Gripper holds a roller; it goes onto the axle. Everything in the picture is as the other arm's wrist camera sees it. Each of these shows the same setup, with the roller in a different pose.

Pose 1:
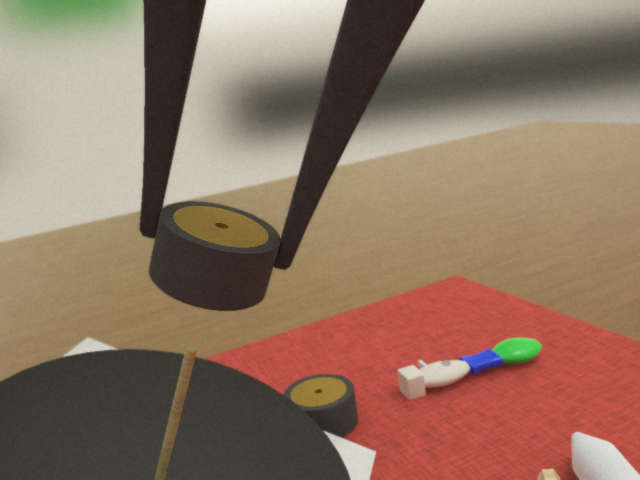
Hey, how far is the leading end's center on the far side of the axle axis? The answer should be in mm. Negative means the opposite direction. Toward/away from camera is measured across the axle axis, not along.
0.0
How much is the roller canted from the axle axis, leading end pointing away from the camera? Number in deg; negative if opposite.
0
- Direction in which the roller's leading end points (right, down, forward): [-0.28, 0.90, 0.35]

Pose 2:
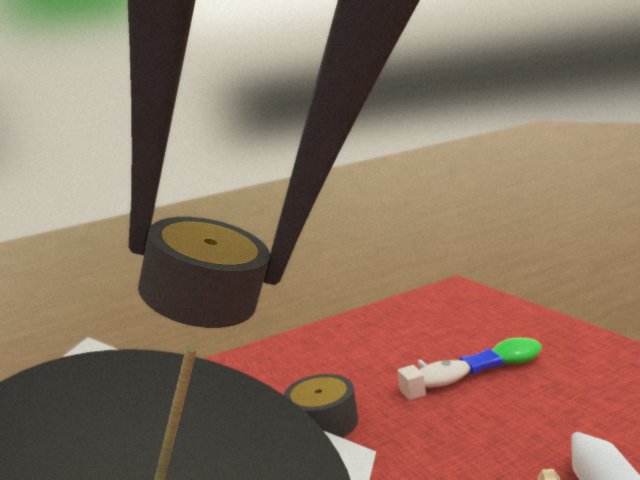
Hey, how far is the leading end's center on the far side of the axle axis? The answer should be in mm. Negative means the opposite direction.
-2.1
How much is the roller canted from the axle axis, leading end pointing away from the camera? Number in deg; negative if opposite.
0
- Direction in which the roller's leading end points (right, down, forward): [-0.27, 0.90, 0.35]

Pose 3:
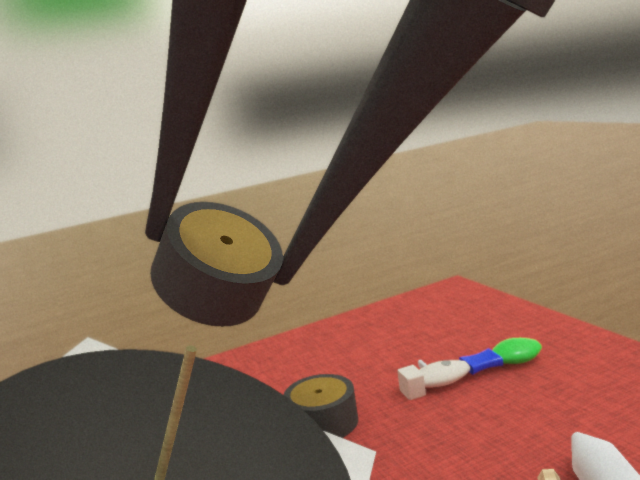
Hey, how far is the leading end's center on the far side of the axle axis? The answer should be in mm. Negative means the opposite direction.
4.1
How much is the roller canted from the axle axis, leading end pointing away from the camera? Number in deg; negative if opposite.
14
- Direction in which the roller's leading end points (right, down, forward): [-0.40, 0.74, 0.54]

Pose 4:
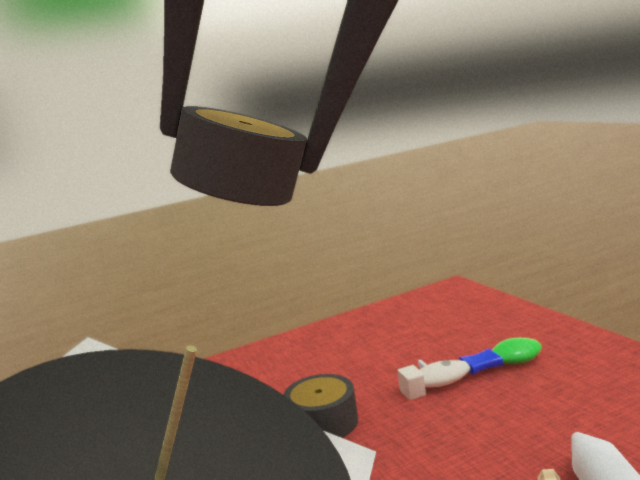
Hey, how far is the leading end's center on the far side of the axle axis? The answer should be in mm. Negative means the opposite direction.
2.4
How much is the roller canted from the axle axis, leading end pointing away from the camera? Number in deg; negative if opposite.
-5
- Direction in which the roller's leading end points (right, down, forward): [-0.25, 0.93, 0.28]

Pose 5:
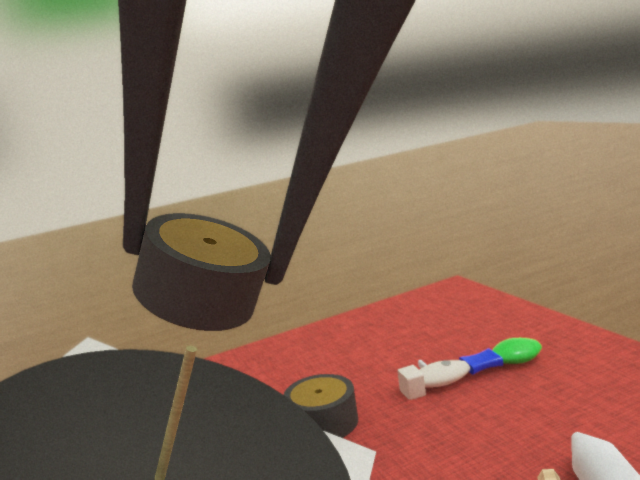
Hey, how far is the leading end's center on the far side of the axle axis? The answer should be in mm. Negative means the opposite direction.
-9.3
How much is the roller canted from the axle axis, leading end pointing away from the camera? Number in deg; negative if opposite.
1
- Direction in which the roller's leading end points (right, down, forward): [-0.31, 0.88, 0.35]

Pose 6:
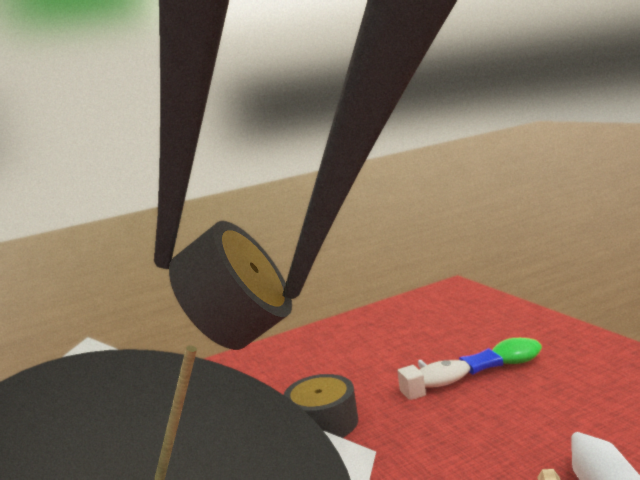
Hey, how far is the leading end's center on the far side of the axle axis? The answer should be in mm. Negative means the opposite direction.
2.8
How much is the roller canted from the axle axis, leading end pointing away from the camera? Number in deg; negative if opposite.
3
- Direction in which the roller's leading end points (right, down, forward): [-0.77, 0.58, 0.25]

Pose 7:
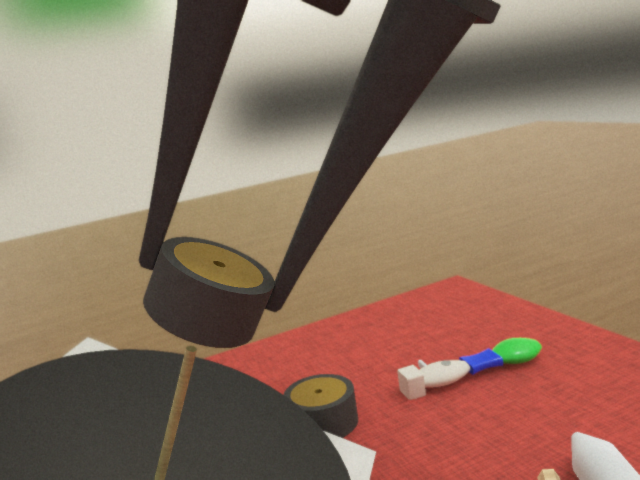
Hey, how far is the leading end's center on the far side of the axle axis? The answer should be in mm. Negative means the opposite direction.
0.0
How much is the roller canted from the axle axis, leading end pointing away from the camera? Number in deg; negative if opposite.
-3
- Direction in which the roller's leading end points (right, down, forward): [-0.38, 0.88, 0.27]

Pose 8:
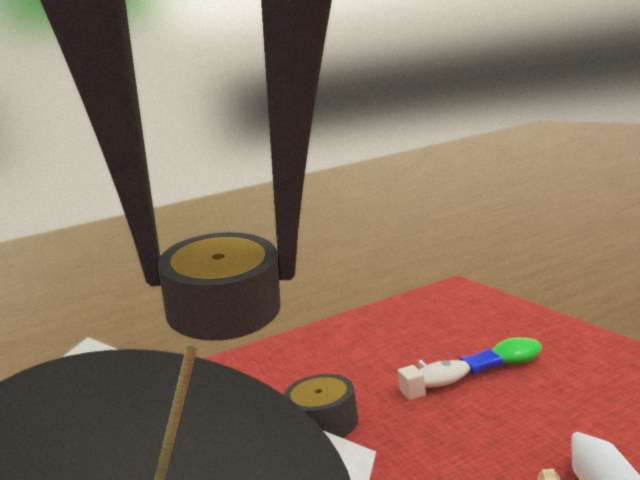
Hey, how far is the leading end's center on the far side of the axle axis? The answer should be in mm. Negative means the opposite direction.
2.9
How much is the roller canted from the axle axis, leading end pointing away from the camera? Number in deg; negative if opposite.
3
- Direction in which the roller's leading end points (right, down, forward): [0.03, 0.91, 0.42]
